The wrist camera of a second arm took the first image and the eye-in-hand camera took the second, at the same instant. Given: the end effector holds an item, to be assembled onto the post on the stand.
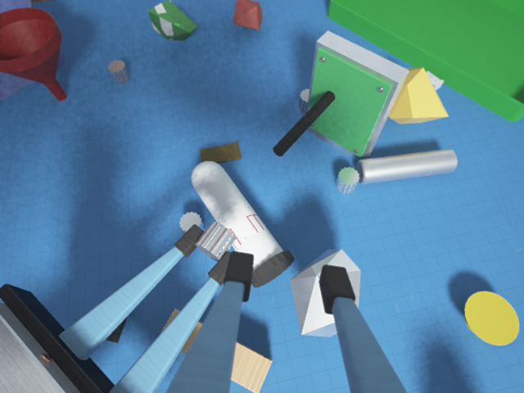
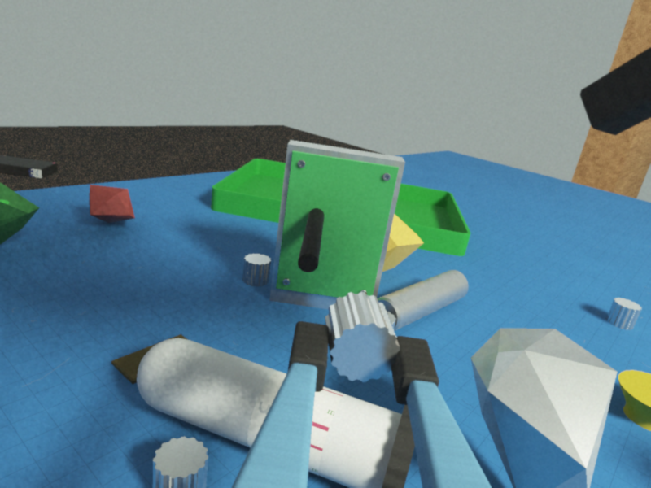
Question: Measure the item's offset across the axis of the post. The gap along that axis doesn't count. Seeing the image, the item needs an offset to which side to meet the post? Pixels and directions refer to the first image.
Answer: The left

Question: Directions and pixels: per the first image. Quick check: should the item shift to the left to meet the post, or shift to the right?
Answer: It should shift to the left.

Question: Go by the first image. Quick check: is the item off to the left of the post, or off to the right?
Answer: It's off to the right.

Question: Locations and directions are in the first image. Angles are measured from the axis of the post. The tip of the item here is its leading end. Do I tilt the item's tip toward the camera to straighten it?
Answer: Yes.

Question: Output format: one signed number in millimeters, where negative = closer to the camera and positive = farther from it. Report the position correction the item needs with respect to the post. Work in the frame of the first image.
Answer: 21.0

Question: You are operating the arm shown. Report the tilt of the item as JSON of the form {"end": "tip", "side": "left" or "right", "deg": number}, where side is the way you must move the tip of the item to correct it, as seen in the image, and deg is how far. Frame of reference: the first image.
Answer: {"end": "tip", "side": "right", "deg": 6}

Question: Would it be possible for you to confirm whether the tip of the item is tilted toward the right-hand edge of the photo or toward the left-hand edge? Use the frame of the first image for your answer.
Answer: It is tilted toward the left-hand edge.
